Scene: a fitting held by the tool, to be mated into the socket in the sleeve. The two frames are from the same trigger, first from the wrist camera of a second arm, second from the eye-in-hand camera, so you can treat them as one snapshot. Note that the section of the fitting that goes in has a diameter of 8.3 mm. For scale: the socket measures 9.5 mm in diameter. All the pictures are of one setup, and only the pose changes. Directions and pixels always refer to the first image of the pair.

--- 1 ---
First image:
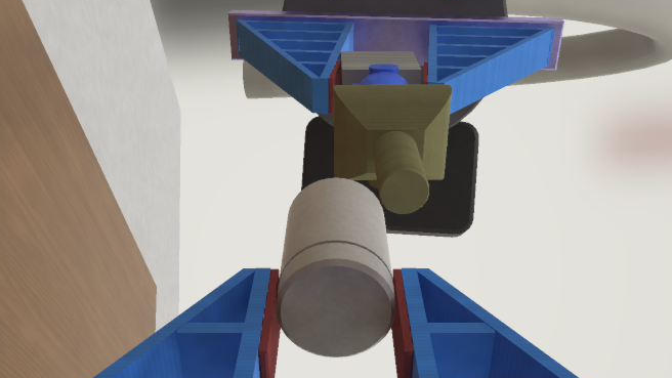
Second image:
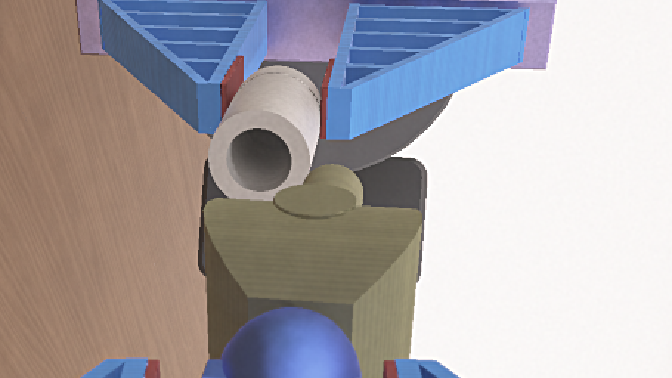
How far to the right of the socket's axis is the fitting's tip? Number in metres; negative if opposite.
0.011

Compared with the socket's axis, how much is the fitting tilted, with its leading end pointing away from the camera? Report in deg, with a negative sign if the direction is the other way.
0

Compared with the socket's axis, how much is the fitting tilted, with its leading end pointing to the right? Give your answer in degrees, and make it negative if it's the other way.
1
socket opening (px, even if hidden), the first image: [336, 222]
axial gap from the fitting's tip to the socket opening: 0.010 m

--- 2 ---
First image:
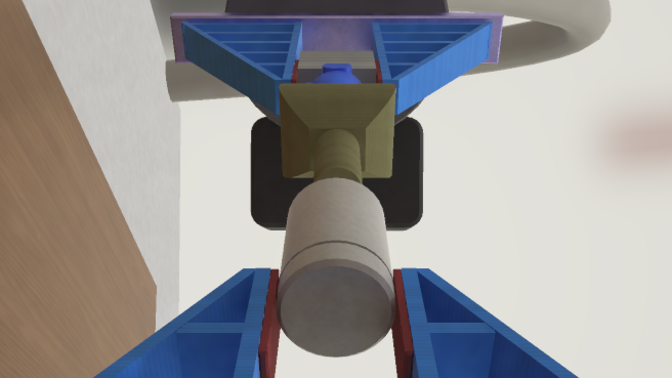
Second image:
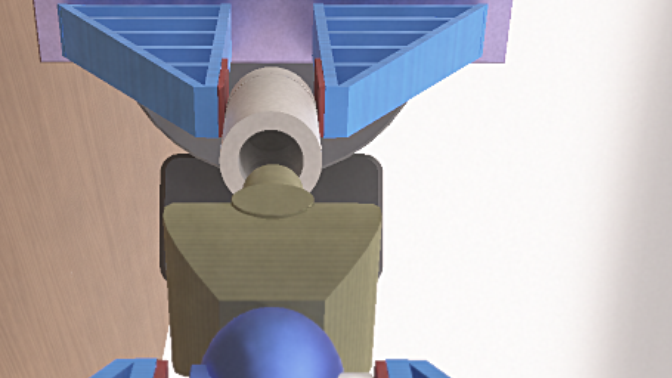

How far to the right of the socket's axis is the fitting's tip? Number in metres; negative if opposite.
0.000

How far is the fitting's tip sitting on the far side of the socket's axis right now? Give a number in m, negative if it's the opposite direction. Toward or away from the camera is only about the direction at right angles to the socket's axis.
0.000

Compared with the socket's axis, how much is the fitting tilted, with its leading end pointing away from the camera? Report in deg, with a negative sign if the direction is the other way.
0

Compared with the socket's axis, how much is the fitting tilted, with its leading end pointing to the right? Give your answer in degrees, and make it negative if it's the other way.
0
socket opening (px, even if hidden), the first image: [336, 222]
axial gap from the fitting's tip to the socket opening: 0.011 m

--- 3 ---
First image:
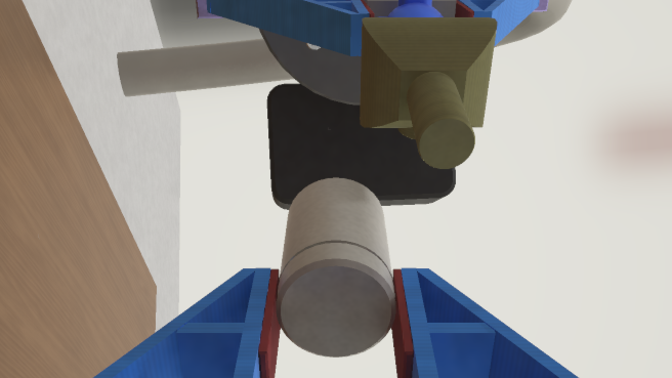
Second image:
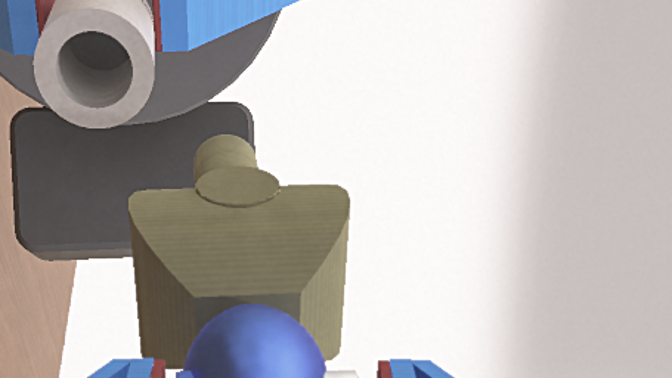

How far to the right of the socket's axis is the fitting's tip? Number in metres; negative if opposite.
0.018

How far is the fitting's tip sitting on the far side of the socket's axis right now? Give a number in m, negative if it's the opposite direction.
-0.009

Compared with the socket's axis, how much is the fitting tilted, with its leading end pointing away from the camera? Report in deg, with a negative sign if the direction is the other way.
5
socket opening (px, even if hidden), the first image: [336, 222]
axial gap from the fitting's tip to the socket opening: 0.000 m

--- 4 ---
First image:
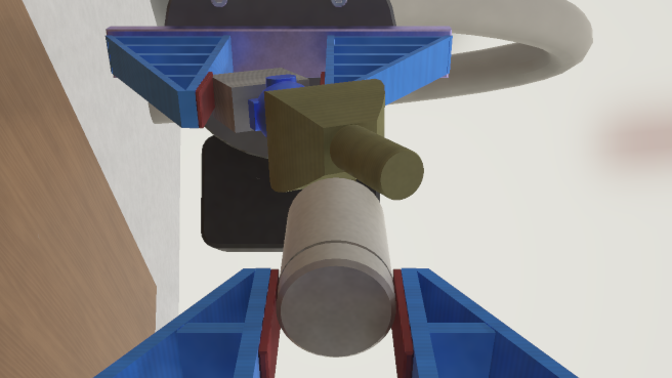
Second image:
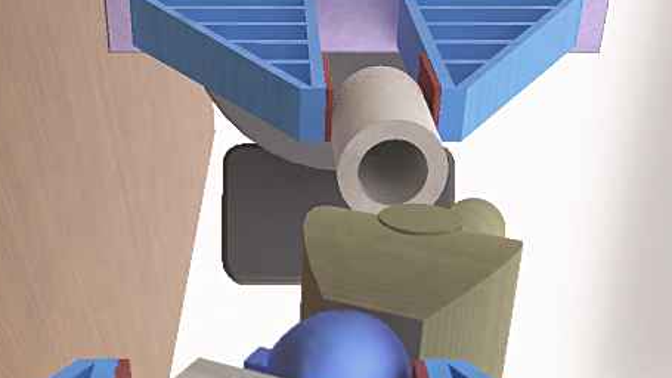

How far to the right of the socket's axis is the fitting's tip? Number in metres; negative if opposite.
0.011

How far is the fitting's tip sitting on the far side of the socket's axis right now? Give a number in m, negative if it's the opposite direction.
-0.004

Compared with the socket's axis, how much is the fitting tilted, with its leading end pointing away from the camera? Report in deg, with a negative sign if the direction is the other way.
-2

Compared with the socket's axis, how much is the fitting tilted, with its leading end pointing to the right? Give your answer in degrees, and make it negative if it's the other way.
26
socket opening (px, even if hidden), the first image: [336, 222]
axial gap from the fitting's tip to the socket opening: 0.007 m

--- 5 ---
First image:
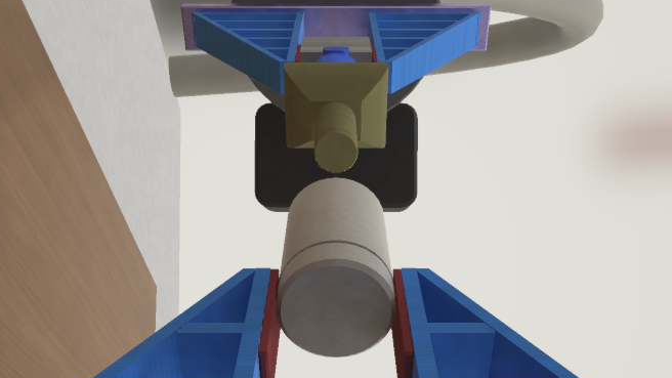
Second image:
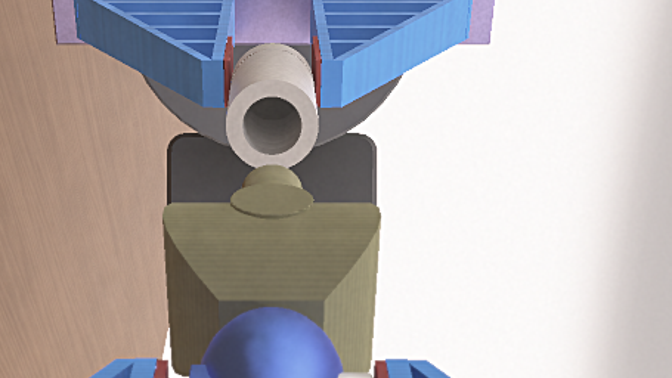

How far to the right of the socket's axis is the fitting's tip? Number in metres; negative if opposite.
0.000

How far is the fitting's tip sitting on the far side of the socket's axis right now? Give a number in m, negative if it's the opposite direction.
0.000

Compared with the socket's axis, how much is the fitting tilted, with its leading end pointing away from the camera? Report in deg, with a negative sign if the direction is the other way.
0

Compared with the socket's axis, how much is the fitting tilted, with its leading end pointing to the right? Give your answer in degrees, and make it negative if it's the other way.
0
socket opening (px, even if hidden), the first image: [336, 222]
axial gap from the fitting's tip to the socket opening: 0.028 m
